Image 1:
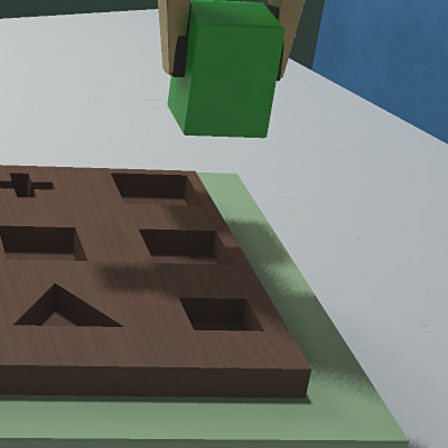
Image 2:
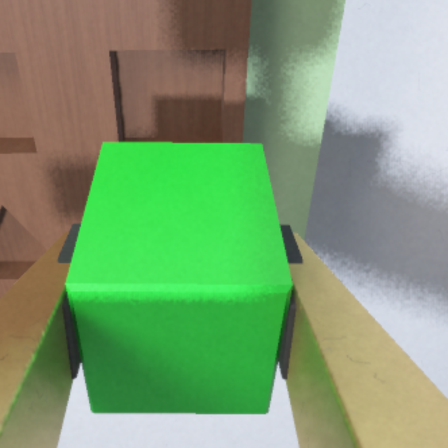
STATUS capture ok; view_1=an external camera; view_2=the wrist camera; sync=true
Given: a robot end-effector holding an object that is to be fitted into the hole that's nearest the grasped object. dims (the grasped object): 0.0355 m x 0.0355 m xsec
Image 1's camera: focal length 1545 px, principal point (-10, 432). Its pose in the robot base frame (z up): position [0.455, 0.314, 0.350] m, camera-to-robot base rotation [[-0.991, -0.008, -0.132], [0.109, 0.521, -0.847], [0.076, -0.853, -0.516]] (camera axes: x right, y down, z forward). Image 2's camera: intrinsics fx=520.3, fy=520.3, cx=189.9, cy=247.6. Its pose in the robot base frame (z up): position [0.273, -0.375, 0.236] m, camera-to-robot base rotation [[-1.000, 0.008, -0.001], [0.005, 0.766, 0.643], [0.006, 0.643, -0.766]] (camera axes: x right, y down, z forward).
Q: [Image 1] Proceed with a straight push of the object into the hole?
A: Not yet. Shift the object 4.5 mm to the left and 1.4 mm toward the viewer. Then push it straight in.

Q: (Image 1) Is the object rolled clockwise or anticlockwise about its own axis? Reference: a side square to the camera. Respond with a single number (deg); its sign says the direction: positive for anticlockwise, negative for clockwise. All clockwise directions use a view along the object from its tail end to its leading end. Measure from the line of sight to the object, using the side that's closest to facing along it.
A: 15
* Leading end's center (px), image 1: (215, 122)
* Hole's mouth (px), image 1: (185, 246)
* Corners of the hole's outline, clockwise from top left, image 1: (138, 228), (216, 230), (235, 264), (154, 263)
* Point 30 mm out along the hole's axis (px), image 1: (195, 183)
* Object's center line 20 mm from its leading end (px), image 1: (222, 76)
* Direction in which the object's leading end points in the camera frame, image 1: [-0.07, 0.85, 0.51]
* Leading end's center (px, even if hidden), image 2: (182, 205)
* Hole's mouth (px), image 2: (169, 105)
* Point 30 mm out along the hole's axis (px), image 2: (166, 150)
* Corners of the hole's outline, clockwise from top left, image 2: (109, 50), (225, 49), (222, 152), (119, 153)
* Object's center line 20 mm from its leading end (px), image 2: (181, 259)
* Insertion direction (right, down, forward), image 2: [-0.01, -0.64, 0.77]
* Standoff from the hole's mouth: 57.7 mm
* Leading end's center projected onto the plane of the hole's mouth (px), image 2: (183, 104)
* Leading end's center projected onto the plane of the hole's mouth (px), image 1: (196, 246)
